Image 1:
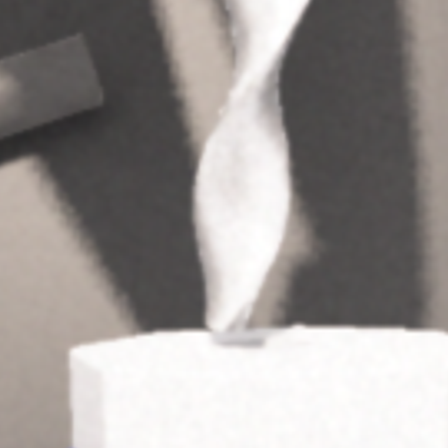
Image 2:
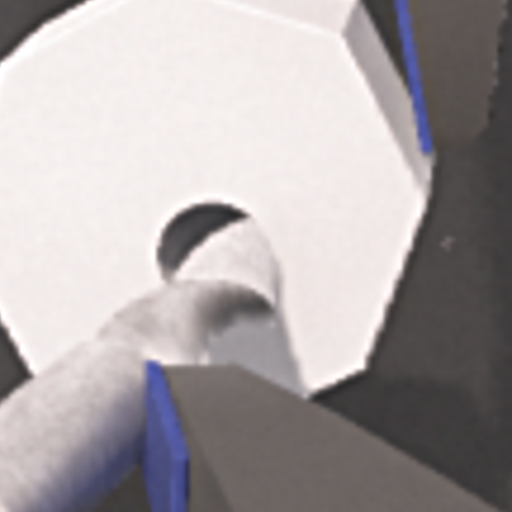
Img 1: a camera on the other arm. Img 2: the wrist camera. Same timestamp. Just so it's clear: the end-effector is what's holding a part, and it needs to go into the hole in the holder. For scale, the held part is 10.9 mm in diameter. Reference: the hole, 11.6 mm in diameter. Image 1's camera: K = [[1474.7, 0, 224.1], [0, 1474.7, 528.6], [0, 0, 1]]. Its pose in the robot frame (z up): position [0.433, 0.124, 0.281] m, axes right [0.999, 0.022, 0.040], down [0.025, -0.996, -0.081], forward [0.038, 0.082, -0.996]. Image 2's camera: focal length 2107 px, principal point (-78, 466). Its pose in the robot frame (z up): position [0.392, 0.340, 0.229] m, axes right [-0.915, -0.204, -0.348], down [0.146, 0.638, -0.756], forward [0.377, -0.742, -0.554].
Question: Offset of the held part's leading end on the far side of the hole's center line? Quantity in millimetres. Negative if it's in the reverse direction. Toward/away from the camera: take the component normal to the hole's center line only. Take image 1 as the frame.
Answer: 1.6

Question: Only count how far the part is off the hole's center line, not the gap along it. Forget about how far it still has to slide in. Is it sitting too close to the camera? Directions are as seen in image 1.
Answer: No

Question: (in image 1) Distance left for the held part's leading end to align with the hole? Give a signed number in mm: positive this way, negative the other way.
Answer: -4.2

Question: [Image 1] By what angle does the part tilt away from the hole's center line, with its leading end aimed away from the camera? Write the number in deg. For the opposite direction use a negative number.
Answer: 4

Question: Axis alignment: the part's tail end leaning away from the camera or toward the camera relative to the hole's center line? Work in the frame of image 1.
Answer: toward

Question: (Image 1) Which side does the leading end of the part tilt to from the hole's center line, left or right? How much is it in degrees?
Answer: left, 8°

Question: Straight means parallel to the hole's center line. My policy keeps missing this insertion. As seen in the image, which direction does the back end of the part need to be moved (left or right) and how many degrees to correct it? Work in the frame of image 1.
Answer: Left, 8 degrees
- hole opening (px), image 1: (262, 344)
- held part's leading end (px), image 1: (226, 323)
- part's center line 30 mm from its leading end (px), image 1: (259, 53)
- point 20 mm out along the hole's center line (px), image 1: (260, 164)
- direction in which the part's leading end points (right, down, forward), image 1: [-0.12, 0.95, 0.30]
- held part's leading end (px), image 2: (252, 271)
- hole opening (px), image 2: (212, 256)
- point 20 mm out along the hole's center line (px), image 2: (184, 316)
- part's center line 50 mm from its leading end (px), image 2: (92, 416)
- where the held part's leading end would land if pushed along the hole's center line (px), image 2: (255, 264)
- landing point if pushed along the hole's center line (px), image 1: (226, 343)

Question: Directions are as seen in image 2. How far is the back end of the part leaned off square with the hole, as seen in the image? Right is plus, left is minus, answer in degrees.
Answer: -9°

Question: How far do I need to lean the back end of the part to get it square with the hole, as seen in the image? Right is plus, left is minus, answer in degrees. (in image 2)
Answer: 9°
